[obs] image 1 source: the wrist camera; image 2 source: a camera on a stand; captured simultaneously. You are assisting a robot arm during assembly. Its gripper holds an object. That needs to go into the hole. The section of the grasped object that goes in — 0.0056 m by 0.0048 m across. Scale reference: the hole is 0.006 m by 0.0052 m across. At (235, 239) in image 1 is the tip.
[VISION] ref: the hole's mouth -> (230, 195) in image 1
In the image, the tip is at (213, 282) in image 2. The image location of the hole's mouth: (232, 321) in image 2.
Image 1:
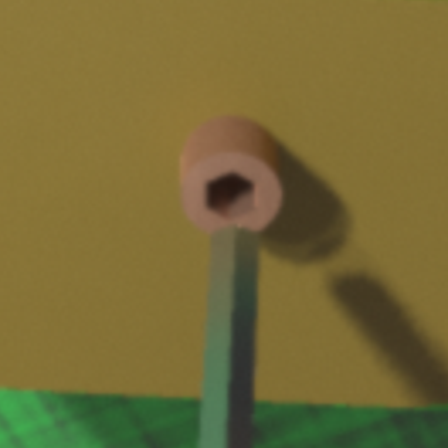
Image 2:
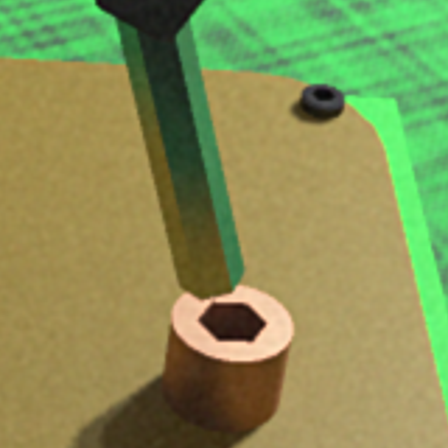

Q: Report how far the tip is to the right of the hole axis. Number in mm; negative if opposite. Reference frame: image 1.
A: 0.5
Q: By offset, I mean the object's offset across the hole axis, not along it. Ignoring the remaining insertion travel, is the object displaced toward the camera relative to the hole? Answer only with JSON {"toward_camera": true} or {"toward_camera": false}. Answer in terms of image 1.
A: {"toward_camera": false}
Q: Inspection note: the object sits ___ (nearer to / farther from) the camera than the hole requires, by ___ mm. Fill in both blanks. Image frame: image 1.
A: Farther from, 2.3 mm
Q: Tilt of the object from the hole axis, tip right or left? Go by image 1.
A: Right
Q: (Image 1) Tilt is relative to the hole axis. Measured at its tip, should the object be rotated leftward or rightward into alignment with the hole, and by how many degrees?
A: Leftward, 2°
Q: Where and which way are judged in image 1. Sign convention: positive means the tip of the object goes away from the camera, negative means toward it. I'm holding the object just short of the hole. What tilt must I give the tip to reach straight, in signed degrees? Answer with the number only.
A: 17
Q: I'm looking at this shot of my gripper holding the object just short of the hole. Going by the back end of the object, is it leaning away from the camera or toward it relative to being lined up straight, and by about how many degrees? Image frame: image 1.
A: Away from the camera, 17°
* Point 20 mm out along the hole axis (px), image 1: (231, 310)
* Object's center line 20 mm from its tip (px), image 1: (228, 405)
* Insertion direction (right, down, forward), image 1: [0.00, -0.58, 0.81]
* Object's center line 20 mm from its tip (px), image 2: (167, 82)
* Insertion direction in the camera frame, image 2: [-0.11, 0.81, 0.57]
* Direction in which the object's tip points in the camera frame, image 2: [0.19, 0.81, 0.56]
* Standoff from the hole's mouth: 4.5 mm
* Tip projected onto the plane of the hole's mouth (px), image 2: (206, 325)
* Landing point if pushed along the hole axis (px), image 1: (235, 215)
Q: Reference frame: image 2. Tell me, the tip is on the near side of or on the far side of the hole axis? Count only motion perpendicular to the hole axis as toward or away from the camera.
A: Near side
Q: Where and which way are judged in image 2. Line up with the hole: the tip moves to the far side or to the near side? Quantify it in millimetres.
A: Far side, 1.0 mm
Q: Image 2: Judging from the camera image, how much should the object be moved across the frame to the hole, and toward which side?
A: 2.1 mm toward the right
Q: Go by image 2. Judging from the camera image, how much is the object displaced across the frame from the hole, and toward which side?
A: 2.1 mm toward the left
